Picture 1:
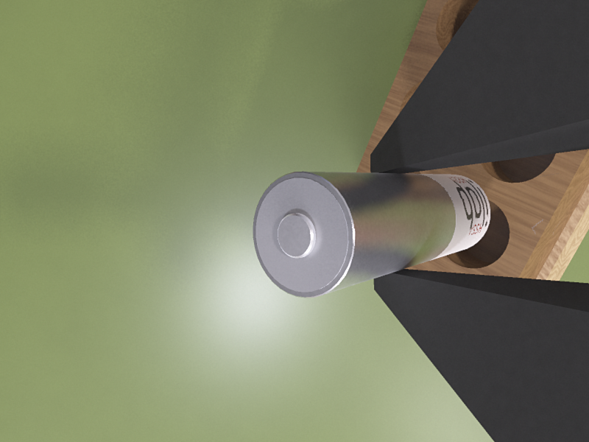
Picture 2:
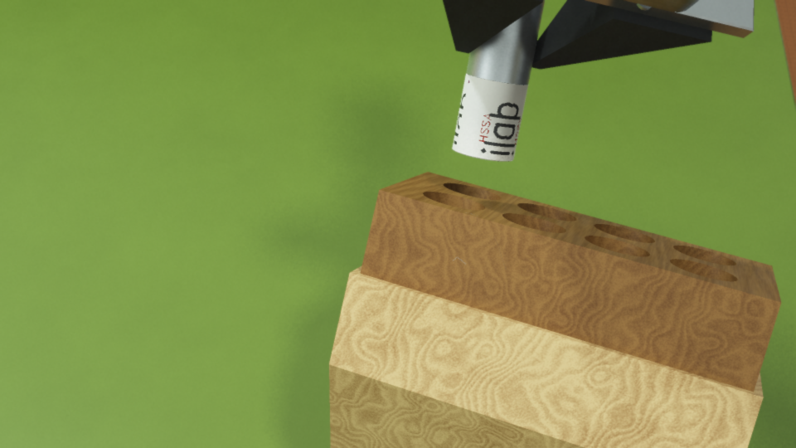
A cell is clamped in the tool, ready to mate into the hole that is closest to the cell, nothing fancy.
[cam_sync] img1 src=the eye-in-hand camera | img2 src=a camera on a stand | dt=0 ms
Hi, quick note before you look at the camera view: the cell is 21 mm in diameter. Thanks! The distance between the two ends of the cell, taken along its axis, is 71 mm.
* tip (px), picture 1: (451, 212)
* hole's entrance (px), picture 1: (471, 232)
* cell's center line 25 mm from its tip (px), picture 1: (413, 218)
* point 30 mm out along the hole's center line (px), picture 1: (432, 235)
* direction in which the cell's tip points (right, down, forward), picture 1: [0.61, -0.07, 0.79]
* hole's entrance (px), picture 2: (454, 200)
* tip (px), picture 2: (482, 154)
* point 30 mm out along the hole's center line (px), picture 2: (475, 114)
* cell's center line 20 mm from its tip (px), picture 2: (493, 96)
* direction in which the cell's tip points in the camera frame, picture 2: [-0.17, 0.96, 0.21]
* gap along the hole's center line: 17 mm
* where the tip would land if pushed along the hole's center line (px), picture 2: (470, 204)
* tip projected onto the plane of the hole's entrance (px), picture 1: (472, 212)
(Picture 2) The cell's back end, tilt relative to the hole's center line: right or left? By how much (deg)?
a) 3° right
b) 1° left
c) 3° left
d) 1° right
c
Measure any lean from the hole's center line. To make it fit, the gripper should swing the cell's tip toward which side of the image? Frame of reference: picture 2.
Left
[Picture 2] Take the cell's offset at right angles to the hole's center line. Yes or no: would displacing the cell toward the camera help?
Yes
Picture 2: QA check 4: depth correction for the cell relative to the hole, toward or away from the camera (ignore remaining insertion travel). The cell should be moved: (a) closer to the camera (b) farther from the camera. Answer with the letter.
a
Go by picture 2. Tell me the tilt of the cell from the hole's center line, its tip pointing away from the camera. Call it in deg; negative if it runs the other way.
1
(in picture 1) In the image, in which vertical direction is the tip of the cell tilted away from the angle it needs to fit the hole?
Up
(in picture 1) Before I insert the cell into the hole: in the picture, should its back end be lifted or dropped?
Lifted
